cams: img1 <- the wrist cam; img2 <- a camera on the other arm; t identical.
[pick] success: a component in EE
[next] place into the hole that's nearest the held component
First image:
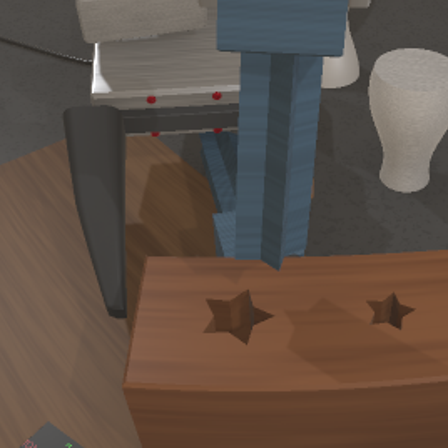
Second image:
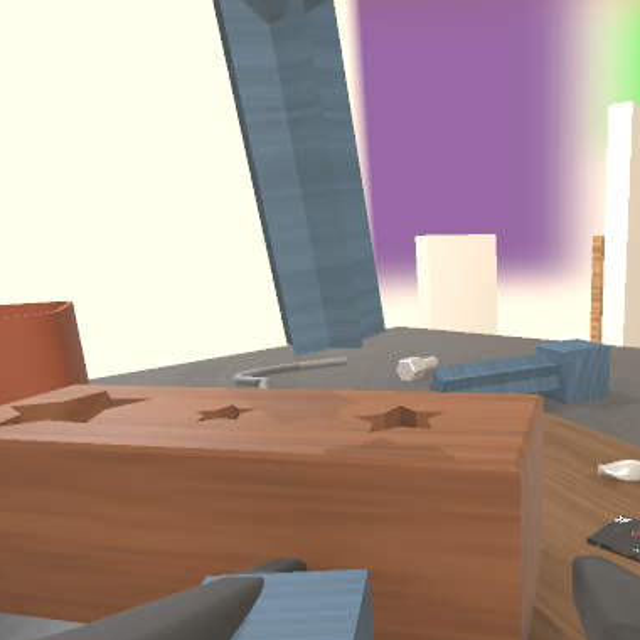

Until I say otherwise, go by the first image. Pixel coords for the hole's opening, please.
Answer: [235, 316]
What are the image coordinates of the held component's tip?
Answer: [267, 247]
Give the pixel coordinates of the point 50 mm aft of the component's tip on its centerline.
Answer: [274, 126]
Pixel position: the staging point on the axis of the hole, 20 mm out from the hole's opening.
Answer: [232, 280]
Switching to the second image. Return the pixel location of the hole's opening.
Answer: [400, 418]
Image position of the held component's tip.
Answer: [334, 341]
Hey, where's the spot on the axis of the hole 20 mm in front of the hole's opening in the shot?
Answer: [395, 348]
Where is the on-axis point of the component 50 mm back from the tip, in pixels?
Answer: [294, 127]
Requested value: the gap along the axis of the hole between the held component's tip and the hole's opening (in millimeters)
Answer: 23.9 mm
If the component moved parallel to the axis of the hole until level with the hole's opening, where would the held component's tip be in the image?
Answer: [342, 430]
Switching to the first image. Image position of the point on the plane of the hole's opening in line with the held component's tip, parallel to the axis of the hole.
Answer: [268, 290]
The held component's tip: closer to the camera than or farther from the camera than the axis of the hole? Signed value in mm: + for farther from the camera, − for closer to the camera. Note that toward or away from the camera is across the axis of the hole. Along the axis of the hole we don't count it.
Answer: 12.1
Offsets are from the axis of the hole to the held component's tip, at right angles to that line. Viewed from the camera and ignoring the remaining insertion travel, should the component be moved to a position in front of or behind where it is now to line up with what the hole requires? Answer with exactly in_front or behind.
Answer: in_front
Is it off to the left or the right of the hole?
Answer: right
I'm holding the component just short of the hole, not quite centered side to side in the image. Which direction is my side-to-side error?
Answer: Rightward.
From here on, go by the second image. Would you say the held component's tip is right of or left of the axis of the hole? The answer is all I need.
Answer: left
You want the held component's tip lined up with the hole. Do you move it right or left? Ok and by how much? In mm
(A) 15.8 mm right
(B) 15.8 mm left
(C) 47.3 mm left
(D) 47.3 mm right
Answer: A
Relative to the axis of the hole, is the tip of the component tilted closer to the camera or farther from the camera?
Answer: farther
